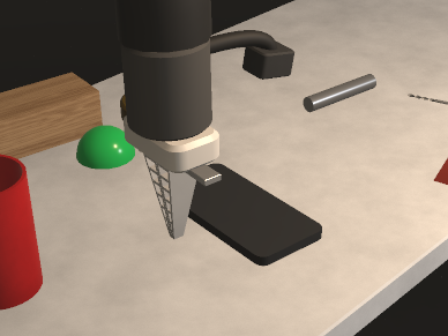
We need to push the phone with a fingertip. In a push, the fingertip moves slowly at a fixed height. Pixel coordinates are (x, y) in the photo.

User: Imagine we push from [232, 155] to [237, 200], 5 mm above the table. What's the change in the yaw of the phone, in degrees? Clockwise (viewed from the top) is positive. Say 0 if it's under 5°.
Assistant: -13
